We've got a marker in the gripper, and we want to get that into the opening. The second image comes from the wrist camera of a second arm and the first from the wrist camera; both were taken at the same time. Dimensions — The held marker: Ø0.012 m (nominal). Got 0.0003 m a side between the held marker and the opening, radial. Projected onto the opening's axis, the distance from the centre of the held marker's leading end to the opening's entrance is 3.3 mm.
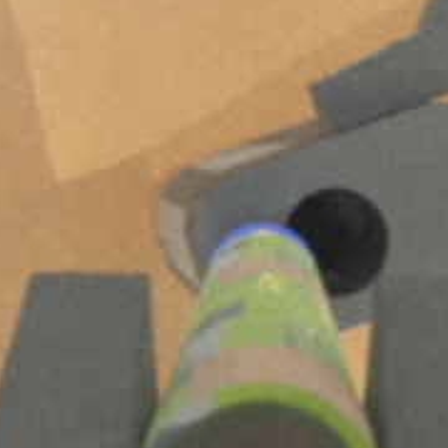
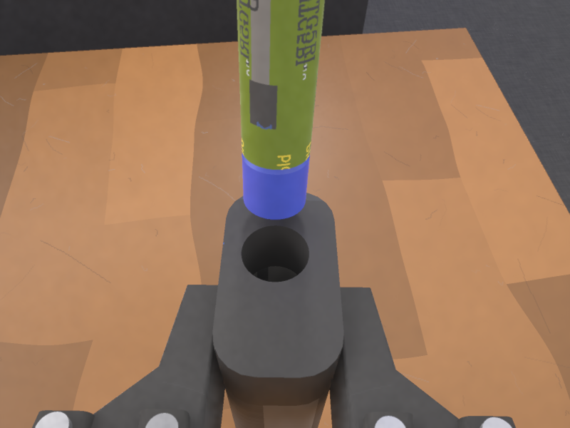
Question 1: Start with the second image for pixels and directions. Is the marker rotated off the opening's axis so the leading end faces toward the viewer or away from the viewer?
Toward
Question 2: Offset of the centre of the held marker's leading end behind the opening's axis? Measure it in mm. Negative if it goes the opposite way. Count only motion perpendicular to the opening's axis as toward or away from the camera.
9.6
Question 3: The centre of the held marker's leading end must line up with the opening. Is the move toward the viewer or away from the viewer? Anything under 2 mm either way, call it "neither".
Toward
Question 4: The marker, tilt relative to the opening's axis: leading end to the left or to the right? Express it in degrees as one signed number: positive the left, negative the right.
1
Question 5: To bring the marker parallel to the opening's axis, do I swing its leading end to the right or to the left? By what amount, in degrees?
1° right
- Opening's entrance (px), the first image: (335, 242)
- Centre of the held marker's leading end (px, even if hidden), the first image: (262, 276)
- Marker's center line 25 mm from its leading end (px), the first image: (262, 304)
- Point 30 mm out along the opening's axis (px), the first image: (391, 260)
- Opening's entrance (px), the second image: (275, 252)
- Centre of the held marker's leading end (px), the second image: (274, 201)
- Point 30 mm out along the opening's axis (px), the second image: (275, 125)
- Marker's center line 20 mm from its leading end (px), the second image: (277, 110)
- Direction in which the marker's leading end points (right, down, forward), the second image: [-0.04, 0.73, 0.68]
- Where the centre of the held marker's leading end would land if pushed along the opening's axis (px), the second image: (274, 212)
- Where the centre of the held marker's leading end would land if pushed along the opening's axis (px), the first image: (258, 274)
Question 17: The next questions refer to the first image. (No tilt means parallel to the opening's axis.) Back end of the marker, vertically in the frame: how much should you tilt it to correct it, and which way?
2°, up
